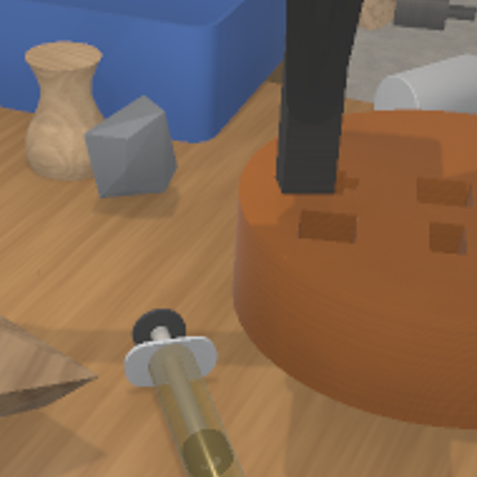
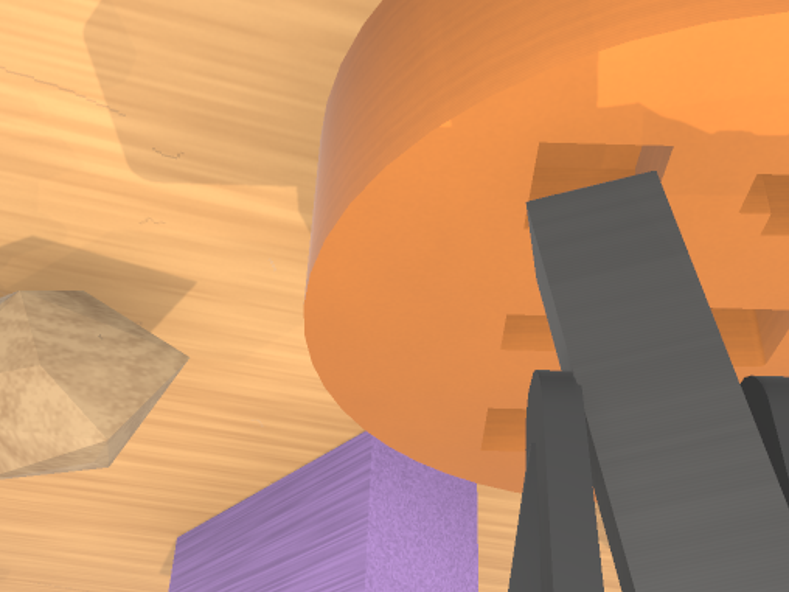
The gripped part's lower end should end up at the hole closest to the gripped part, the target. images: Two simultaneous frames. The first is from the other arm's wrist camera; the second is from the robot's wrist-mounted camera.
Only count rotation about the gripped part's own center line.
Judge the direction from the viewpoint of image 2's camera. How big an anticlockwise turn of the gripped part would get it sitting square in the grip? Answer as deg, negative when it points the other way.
-12
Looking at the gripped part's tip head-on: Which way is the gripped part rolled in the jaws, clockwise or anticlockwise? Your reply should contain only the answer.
clockwise
